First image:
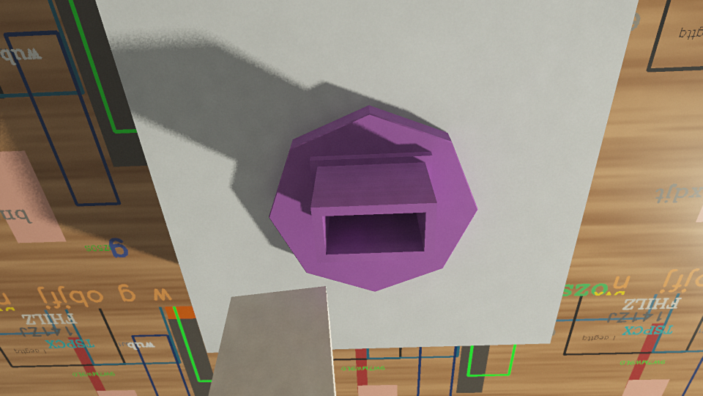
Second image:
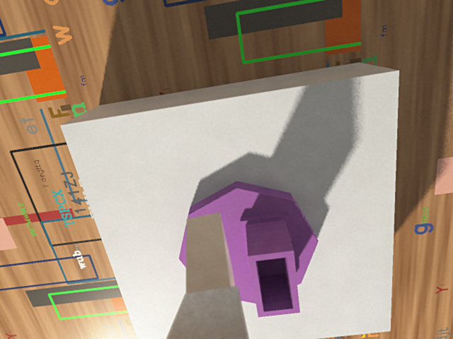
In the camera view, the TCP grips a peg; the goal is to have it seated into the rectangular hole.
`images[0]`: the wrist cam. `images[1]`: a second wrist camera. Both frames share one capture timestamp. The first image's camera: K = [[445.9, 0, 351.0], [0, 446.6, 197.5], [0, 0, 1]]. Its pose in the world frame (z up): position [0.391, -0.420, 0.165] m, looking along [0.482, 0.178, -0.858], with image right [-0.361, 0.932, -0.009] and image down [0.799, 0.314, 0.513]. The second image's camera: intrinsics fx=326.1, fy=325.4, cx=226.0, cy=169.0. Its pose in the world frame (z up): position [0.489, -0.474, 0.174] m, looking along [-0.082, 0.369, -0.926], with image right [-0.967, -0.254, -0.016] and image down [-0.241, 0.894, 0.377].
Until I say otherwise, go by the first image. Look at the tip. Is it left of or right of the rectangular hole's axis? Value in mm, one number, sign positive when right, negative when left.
-22
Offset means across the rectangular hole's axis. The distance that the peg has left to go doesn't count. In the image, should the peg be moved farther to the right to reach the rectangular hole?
Yes
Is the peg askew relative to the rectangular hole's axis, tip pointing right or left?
left
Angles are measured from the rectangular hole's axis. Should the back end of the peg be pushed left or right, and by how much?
Left, 5.6°
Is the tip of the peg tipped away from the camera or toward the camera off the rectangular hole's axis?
away
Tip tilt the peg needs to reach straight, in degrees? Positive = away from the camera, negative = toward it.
-6.6°
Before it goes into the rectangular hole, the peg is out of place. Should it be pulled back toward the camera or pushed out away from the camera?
Pulled back
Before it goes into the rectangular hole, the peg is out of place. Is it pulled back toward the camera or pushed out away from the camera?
Pushed out
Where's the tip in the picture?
(281, 308)
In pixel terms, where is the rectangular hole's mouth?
(374, 234)
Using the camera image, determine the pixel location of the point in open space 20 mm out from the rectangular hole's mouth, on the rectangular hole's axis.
(377, 289)
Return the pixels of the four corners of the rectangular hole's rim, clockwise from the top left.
(322, 216), (426, 212), (424, 251), (325, 254)
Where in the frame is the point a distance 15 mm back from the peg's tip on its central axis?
(279, 349)
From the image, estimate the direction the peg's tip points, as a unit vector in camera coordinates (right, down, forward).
[-0.10, -0.42, 0.90]
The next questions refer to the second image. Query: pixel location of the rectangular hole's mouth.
(275, 285)
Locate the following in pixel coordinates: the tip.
(210, 243)
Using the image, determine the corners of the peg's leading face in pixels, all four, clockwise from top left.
(186, 219), (220, 212), (231, 266), (201, 272)
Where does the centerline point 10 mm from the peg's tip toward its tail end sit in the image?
(212, 264)
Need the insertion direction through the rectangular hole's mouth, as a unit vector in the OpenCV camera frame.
[0.02, -0.38, 0.93]
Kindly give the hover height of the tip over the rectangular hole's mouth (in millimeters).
4 mm
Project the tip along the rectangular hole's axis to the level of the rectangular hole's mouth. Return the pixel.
(211, 237)
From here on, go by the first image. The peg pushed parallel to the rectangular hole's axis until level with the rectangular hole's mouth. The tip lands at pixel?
(283, 298)
